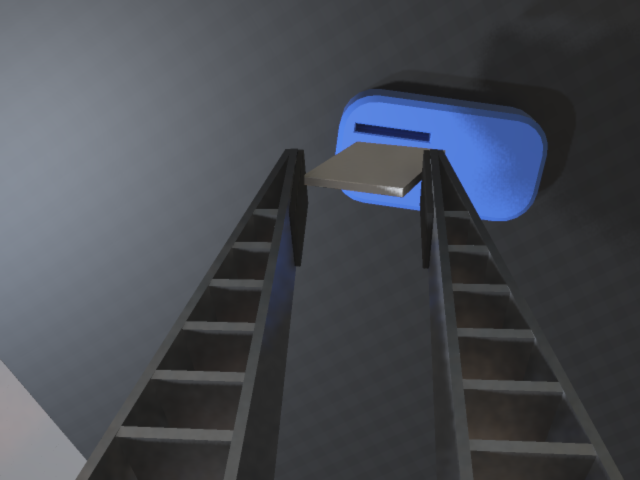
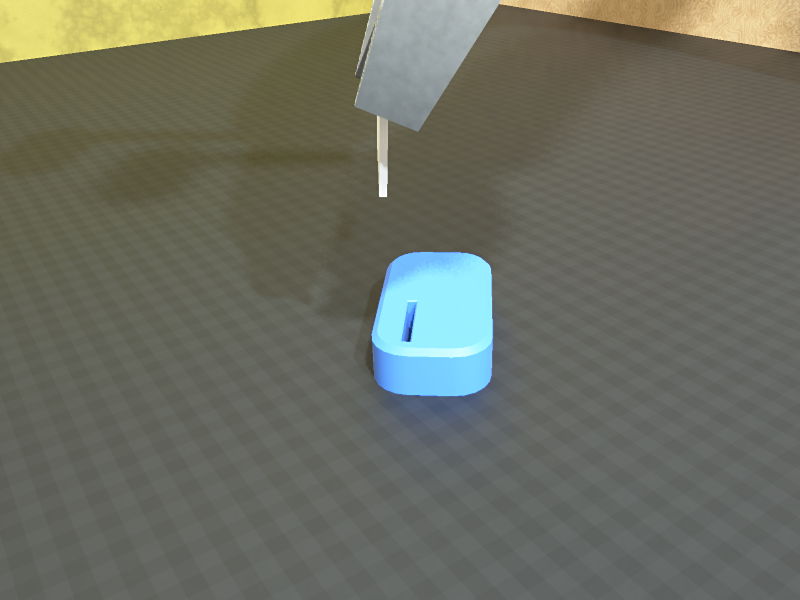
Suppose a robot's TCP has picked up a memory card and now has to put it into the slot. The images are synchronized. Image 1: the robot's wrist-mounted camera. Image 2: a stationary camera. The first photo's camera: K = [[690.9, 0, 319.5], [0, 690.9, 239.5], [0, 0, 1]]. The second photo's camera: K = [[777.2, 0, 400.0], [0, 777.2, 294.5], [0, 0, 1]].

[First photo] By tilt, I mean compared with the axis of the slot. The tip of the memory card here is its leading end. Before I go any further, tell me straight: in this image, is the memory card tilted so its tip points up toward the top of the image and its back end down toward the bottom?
Yes

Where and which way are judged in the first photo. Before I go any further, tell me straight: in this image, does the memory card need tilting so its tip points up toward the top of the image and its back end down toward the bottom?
No

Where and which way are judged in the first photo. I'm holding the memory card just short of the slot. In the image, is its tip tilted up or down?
Up

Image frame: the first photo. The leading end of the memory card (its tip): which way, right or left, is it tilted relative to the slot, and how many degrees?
Right, 20.9°

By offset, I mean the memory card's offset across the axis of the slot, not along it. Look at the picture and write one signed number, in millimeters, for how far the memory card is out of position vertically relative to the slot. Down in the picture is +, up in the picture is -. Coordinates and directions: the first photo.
-6 mm

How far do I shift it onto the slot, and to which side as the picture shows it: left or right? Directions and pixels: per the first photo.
1 mm to the left

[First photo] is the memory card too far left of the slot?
no

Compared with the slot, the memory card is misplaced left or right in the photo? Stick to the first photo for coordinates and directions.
Right

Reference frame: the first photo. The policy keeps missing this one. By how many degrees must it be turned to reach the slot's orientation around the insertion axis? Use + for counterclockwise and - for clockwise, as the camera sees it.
-7.9°

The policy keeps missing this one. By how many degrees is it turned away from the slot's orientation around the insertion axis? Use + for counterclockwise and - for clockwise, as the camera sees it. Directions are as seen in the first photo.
7.9°

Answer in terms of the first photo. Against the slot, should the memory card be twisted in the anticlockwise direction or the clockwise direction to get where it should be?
clockwise
